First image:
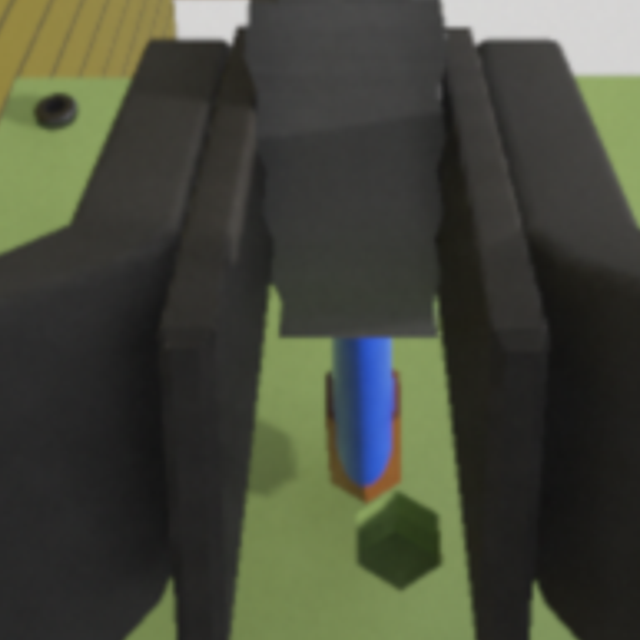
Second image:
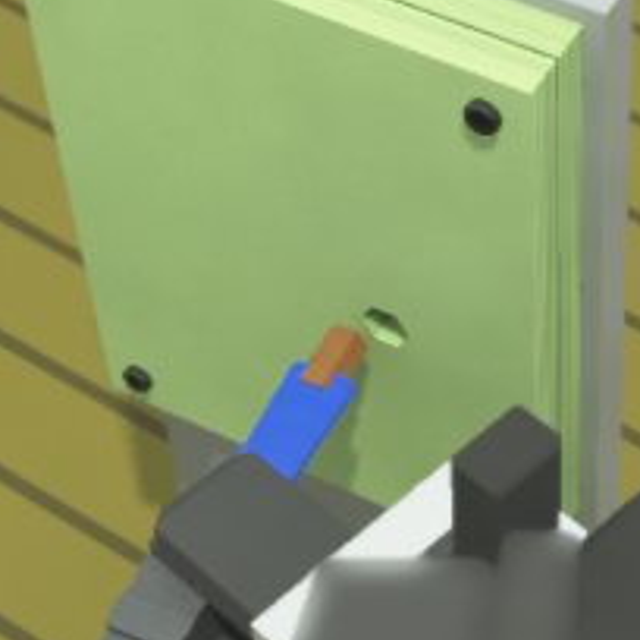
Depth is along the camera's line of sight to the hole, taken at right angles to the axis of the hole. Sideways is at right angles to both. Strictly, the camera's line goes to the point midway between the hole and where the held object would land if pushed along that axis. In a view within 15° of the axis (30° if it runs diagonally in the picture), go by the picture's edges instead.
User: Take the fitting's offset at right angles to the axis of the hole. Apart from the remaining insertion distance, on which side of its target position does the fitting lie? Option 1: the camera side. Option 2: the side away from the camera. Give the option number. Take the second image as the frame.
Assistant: 2
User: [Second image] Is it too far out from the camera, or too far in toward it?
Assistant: Too far out from the camera, 4 mm.
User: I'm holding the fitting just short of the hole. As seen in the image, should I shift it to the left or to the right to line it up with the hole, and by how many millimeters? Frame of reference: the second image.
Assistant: To the right, 3 mm
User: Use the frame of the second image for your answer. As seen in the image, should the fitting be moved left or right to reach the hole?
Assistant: Right
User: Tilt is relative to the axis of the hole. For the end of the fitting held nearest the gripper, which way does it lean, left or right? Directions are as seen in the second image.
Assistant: right
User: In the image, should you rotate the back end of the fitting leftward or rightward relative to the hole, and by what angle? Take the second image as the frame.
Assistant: Leftward, 4°
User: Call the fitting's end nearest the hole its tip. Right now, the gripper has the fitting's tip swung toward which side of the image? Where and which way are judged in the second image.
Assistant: Left
